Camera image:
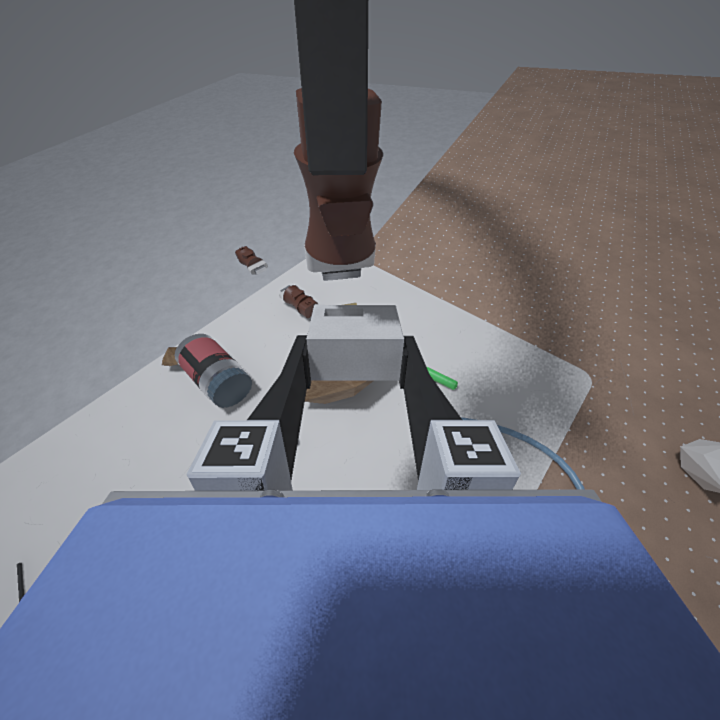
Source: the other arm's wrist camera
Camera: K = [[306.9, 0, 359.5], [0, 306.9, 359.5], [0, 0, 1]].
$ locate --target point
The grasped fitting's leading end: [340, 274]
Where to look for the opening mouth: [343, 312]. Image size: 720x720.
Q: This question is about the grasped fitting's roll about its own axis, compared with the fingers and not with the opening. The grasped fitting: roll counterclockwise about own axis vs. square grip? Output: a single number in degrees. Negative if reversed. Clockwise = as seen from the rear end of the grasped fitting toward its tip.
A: 11.4
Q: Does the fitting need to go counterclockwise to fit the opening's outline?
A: No
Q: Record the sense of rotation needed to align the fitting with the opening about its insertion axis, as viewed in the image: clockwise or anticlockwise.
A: clockwise
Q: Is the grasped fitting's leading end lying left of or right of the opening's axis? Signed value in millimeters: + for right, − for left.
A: -1
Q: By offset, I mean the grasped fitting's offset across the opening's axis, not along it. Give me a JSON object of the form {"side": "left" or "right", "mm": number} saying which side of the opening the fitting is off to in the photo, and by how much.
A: {"side": "left", "mm": 1}
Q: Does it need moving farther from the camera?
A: No.
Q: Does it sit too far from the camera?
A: Yes.
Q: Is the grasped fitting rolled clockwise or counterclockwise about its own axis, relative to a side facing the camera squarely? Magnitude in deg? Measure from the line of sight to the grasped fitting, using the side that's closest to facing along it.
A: 8.9° counterclockwise
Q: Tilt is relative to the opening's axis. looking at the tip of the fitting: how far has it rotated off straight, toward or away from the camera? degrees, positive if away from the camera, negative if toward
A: +16.2°
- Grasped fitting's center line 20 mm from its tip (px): [340, 232]
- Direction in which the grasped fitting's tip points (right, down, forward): [-0.04, 0.61, 0.79]
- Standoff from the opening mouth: 13 mm
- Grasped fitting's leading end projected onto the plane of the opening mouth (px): [341, 301]
